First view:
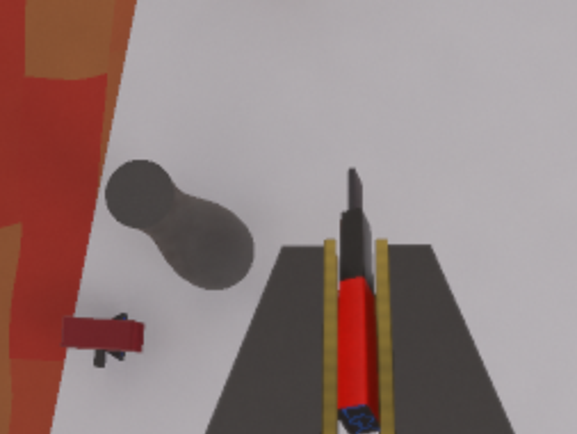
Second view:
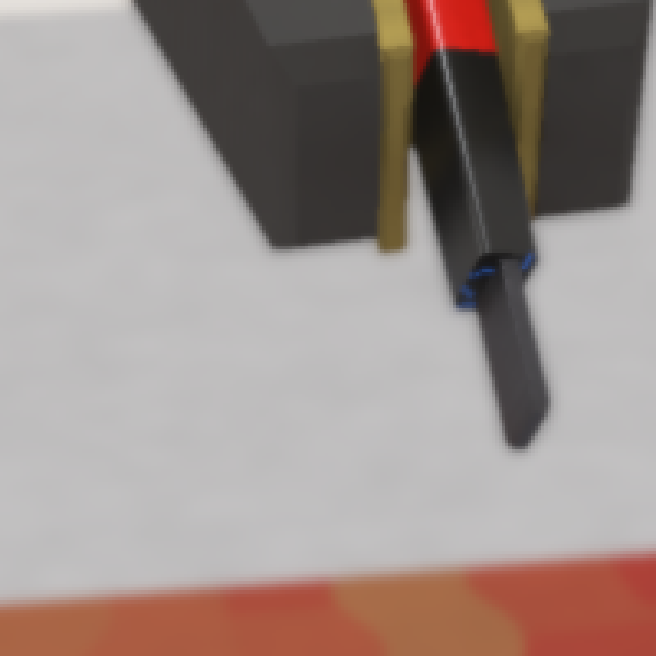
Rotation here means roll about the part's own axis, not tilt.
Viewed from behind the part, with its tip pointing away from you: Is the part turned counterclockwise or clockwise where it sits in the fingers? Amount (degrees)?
18 degrees counterclockwise
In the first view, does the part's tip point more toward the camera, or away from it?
away
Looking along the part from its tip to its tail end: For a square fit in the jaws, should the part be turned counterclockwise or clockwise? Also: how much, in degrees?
18 degrees counterclockwise
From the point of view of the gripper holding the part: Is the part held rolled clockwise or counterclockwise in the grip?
counterclockwise
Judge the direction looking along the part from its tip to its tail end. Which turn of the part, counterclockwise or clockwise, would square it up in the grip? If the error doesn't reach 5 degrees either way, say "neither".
counterclockwise
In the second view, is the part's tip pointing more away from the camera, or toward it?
toward
